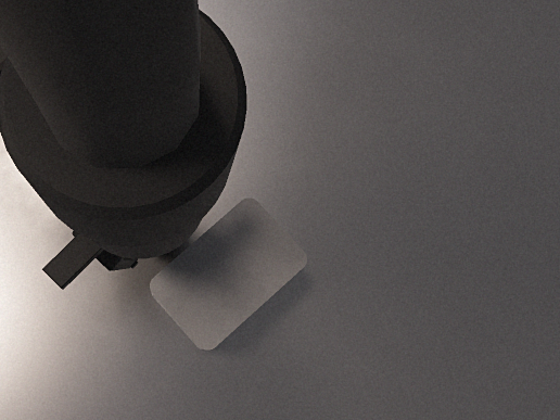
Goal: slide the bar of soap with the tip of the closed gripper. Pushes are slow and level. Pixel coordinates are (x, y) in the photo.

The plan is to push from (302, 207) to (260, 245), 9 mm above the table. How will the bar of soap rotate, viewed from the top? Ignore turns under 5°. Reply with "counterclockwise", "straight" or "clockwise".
straight
